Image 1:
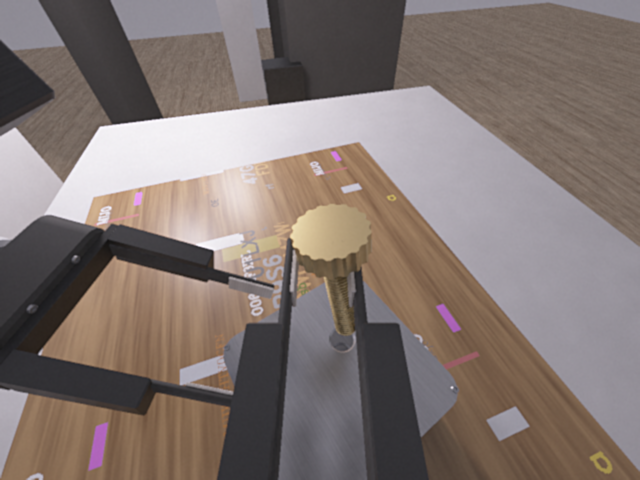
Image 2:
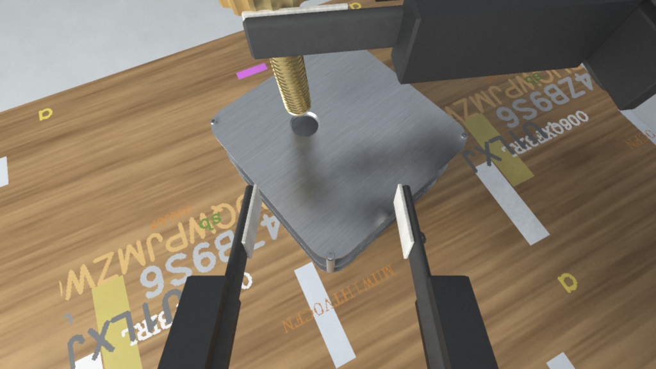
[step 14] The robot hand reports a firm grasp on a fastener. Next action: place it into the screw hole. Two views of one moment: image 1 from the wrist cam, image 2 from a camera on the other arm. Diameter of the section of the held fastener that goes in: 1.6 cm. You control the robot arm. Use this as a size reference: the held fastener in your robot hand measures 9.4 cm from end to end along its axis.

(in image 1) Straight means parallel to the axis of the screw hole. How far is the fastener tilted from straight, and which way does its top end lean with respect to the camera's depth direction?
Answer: 2.0 degrees, top end away from the camera
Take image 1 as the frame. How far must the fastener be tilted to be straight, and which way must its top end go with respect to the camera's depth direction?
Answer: 2.0 degrees, top end toward the camera
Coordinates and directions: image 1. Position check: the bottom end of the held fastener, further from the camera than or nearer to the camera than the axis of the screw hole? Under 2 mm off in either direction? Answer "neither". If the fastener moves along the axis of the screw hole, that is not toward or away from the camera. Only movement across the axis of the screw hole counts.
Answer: Further
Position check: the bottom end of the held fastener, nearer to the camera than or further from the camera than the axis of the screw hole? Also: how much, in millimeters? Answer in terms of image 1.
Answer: Further, 2.7 mm
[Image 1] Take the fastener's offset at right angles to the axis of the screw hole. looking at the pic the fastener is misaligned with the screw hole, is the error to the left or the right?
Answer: to the right
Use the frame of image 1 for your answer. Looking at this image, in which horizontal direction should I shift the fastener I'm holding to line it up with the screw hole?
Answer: To the left.
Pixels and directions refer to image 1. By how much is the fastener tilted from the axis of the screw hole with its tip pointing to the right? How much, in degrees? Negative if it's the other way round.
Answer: 6.4
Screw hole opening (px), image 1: [342, 339]
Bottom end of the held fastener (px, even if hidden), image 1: [346, 325]
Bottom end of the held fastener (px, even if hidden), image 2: [298, 104]
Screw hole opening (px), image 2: [304, 124]
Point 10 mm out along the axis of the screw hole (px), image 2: [303, 114]
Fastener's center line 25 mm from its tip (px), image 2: [291, 78]
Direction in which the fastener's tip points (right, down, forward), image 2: [0.04, 0.29, 0.96]
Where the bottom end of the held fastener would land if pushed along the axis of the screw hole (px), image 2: [300, 121]
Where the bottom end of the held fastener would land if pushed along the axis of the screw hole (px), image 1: [345, 335]
